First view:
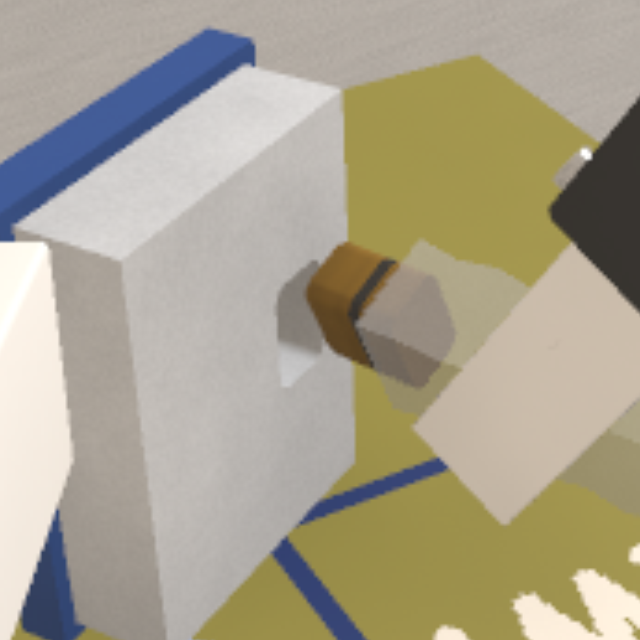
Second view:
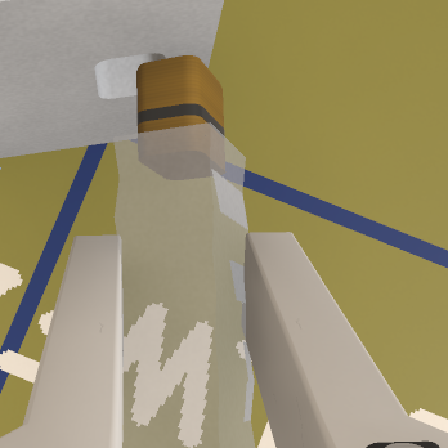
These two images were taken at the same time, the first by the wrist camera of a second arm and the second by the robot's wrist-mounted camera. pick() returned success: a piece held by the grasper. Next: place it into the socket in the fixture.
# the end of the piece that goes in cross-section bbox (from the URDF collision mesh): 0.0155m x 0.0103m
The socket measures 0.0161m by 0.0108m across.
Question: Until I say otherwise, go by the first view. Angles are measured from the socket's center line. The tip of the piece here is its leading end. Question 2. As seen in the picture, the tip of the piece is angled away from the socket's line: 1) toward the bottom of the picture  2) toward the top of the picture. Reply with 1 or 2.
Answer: 2
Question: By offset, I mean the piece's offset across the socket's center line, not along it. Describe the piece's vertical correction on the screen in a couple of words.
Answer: Move it down
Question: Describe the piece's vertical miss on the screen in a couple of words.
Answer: Too far up
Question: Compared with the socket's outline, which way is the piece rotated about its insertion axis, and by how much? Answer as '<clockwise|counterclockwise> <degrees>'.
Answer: counterclockwise 23.0
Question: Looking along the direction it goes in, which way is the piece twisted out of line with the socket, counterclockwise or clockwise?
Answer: It's twisted 23.0° counterclockwise out of line.
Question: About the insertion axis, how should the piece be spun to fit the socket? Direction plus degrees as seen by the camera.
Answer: CW 23.0°
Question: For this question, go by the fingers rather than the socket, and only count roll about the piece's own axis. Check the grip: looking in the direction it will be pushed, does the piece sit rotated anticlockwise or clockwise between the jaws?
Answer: It sits rotated anticlockwise between the jaws.
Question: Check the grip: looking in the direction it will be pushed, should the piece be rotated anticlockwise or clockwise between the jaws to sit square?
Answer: It should be rotated clockwise between the jaws.
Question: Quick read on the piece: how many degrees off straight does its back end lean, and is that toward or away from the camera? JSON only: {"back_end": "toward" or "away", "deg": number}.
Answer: {"back_end": "toward", "deg": 6.0}
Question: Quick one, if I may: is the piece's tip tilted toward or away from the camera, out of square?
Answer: Away
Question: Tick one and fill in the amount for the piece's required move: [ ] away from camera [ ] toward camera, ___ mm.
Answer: Toward camera, 6.2 mm
